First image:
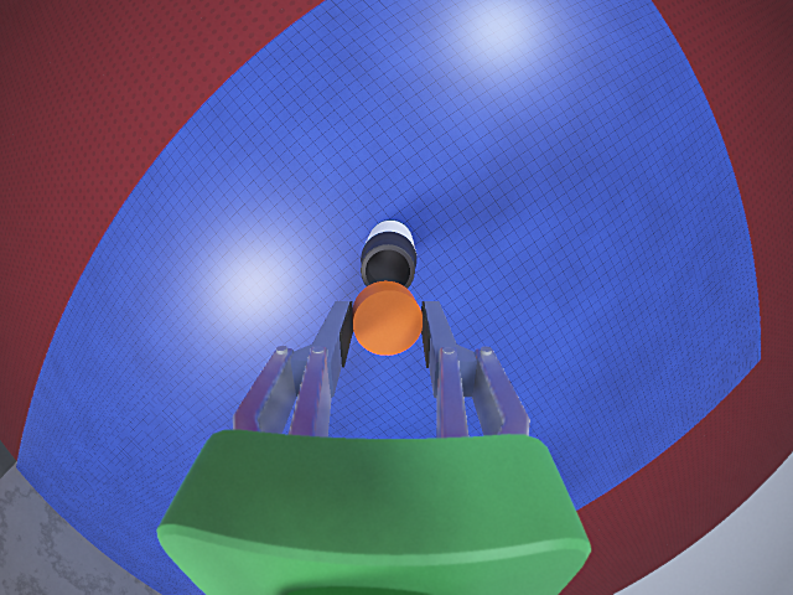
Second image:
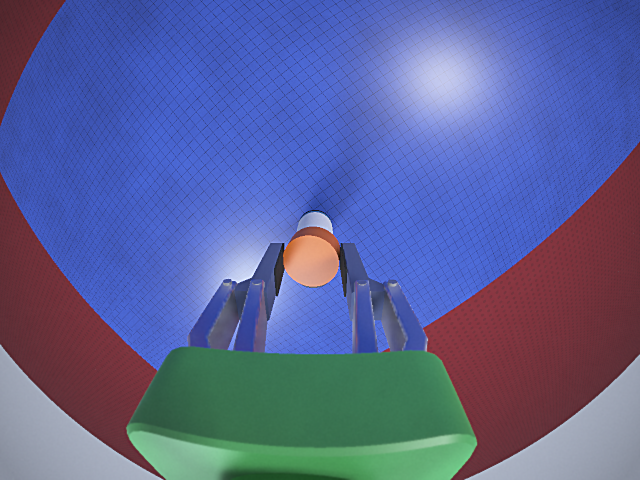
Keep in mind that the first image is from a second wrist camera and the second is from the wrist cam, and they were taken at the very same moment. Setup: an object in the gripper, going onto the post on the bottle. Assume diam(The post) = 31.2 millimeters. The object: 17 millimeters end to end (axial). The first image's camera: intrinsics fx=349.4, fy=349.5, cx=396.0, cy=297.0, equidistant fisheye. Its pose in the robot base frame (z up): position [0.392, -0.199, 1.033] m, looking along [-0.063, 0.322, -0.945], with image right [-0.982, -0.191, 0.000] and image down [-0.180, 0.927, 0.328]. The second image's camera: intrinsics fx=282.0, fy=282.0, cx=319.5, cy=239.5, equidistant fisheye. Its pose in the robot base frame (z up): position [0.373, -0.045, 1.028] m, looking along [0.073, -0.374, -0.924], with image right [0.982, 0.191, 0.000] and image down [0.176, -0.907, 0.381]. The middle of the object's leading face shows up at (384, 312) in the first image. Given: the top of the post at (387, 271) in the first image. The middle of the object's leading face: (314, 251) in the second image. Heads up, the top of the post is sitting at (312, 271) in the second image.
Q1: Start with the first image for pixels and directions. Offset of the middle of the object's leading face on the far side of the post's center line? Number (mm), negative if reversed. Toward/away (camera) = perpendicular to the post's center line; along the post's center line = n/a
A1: 21

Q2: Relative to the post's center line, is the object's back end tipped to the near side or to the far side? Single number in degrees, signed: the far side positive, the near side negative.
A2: -1
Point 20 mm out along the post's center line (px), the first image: (386, 281)
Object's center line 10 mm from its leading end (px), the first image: (386, 318)
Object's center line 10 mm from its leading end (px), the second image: (312, 257)
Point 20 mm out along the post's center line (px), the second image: (312, 285)
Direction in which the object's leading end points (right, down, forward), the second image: [0.14, -0.38, 0.92]
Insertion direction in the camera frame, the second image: [0.00, -0.38, 0.92]
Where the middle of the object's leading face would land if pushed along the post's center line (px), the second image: (314, 245)
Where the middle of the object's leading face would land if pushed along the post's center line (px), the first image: (385, 306)
